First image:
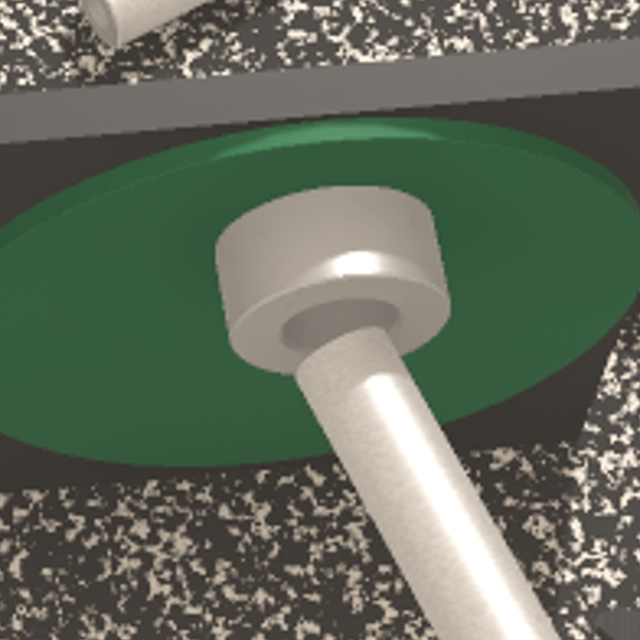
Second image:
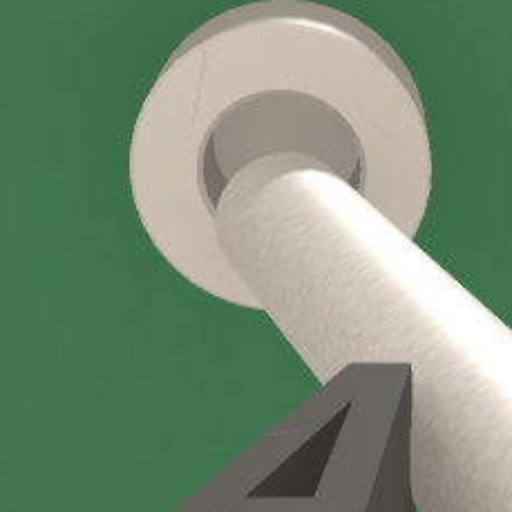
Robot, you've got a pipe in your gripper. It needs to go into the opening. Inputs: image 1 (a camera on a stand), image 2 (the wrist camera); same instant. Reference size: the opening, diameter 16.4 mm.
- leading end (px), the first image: [340, 355]
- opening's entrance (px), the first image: [340, 326]
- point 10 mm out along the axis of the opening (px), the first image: [353, 391]
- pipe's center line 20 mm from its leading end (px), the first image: [407, 476]
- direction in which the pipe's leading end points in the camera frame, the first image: [-0.39, -0.78, 0.49]
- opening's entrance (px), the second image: [281, 171]
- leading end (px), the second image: [283, 218]
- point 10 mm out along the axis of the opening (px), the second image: [277, 199]
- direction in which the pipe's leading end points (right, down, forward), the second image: [-0.41, -0.28, 0.86]
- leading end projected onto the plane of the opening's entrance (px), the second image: [284, 212]
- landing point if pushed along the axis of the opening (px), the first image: [337, 340]
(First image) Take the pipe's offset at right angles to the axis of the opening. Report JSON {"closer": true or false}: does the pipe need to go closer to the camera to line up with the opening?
{"closer": true}
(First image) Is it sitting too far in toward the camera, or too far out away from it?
Too far out away from it
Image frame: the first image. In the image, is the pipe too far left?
Yes
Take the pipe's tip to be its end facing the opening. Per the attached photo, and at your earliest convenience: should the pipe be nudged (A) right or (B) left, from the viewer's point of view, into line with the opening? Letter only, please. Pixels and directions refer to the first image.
A
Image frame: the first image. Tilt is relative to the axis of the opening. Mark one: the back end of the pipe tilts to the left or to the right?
right
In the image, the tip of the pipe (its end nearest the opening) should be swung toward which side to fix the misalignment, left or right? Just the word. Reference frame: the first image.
right
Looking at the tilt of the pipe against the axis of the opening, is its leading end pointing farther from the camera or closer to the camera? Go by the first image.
closer
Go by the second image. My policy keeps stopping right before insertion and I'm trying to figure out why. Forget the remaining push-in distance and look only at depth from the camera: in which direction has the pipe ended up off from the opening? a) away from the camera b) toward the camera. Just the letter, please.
a
